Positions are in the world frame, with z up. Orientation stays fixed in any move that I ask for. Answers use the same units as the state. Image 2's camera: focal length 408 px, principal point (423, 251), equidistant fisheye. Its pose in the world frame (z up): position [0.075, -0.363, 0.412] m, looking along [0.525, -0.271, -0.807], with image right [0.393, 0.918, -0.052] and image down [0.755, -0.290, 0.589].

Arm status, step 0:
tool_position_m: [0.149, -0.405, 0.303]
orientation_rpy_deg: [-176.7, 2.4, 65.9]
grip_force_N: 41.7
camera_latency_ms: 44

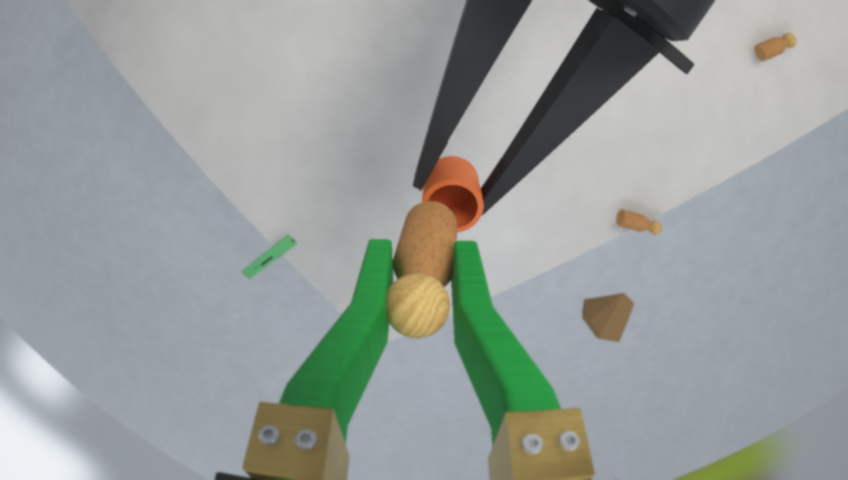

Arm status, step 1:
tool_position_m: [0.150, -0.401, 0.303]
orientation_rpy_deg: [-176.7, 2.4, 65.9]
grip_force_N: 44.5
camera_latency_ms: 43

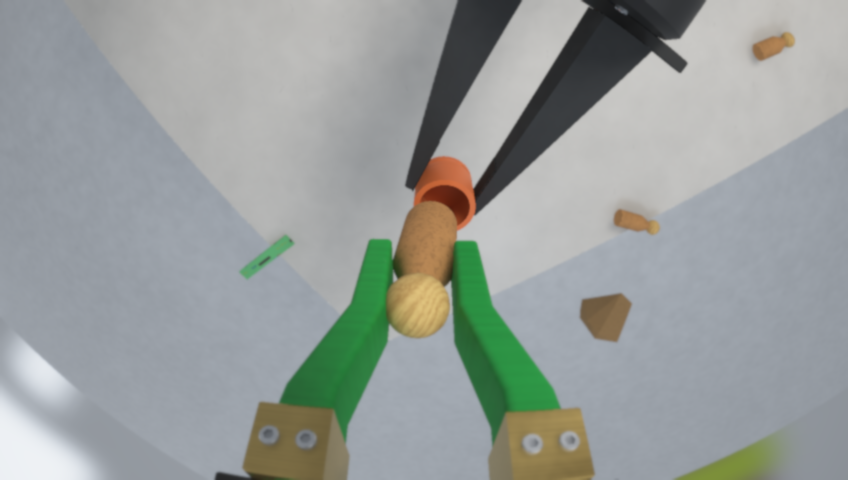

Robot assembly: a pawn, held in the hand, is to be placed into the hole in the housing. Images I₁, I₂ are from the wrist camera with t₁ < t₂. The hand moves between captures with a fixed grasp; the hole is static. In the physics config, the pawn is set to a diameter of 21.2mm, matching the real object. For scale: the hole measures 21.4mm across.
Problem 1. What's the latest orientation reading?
[-176.7, 2.4, 65.9]
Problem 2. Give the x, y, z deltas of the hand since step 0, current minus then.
[0.001, 0.004, 0.000]
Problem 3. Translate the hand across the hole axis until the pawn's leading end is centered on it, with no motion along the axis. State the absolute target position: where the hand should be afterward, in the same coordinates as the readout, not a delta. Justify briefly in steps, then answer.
Now at [0.150, -0.401, 0.303]
Move by [-0.001, 0.006, 0.000]
x: 0.150 - 0.001 = 0.149
y: -0.401 + 0.006 = -0.395
z: 0.303 + 0.000 = 0.303
=> [0.149, -0.395, 0.303]
